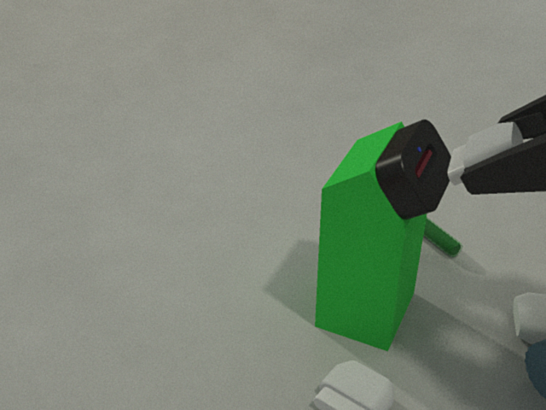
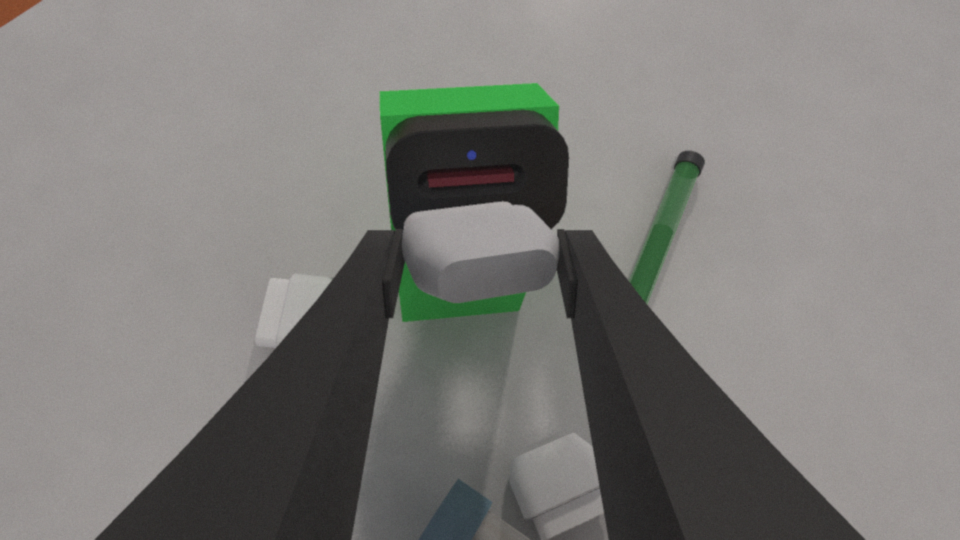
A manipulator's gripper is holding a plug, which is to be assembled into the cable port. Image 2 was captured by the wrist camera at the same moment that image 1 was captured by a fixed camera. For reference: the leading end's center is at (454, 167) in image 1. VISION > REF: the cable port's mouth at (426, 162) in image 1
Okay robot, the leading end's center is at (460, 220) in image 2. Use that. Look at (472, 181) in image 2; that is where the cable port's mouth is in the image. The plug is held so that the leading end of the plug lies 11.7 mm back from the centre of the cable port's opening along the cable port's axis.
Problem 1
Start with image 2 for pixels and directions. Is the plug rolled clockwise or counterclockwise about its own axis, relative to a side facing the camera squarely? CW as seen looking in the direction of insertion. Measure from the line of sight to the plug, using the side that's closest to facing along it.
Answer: Clockwise

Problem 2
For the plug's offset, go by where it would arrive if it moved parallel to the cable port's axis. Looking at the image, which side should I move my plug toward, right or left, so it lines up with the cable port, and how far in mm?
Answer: Right, 5.1 mm

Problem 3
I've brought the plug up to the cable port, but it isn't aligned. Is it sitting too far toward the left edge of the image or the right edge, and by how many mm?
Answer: The left edge, 5.1 mm

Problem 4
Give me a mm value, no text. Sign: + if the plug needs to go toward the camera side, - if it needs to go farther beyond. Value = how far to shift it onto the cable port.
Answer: 3.0

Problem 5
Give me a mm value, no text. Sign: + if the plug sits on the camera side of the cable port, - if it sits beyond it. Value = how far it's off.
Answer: -3.0

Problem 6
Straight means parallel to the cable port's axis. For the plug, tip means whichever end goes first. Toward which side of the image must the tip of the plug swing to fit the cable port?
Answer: Right

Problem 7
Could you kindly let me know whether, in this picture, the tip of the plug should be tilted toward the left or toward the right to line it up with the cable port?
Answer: The tip should be tilted toward the right.

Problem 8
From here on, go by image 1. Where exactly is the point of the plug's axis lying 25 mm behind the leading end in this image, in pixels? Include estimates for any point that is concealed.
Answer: (514, 141)

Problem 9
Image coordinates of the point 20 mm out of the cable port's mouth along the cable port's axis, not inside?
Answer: (470, 146)

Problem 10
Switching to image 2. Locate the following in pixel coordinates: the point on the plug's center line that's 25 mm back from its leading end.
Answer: (497, 273)

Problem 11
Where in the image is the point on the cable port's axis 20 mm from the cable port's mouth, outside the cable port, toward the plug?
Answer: (485, 217)

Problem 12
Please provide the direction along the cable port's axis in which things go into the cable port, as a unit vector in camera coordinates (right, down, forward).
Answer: [-0.14, -0.49, 0.86]

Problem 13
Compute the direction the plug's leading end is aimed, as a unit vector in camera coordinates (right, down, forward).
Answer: [-0.29, -0.46, 0.84]

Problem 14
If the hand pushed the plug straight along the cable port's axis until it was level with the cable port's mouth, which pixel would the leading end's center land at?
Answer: (454, 199)

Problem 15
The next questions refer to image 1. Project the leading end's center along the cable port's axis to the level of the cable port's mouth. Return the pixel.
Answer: (428, 176)

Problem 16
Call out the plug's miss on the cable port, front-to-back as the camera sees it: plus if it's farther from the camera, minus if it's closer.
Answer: -2.3 mm
